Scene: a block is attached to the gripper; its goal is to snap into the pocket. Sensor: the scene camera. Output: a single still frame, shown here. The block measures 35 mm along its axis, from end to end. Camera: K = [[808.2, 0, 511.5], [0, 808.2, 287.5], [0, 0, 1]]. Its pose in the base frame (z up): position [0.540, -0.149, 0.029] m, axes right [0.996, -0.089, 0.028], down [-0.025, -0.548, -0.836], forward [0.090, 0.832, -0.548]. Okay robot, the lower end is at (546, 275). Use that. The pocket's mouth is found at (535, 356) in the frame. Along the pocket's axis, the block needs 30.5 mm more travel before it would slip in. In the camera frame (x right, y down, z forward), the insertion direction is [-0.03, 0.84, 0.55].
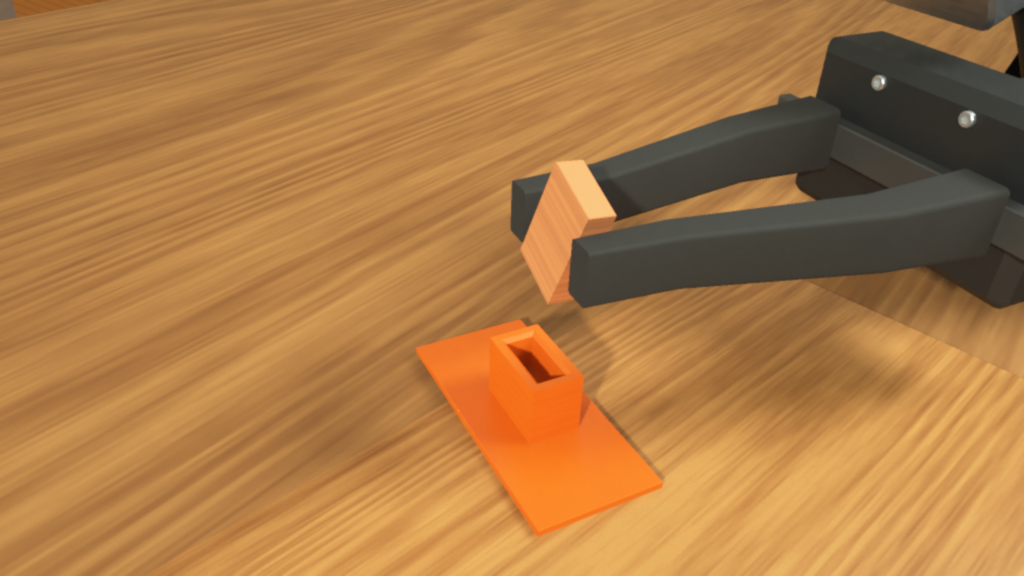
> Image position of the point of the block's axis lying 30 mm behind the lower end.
(579, 201)
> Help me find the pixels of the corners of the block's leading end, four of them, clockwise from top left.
(520, 250), (545, 246), (573, 300), (547, 305)
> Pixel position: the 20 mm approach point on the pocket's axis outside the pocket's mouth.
(538, 302)
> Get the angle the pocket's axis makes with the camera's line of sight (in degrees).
52 deg
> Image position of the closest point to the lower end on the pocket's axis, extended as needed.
(540, 271)
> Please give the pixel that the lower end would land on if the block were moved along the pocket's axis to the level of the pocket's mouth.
(541, 359)
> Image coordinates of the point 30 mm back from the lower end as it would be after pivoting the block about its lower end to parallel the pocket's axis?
(552, 179)
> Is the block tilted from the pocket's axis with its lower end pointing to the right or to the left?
left
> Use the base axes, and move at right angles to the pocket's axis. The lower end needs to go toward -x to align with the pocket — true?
yes
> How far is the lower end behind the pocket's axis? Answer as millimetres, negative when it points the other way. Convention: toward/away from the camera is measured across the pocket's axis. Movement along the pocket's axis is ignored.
-1.4
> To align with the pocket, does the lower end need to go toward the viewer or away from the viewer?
away
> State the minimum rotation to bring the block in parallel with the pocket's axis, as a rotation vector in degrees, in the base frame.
[-18, -12, 0]
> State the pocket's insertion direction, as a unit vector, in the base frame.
[0.00, 0.00, -1.00]
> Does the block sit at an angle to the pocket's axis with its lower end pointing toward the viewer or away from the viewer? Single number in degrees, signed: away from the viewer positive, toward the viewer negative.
+16
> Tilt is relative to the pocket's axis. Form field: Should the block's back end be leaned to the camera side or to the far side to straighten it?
The back end should be leaned 16° to the far side.
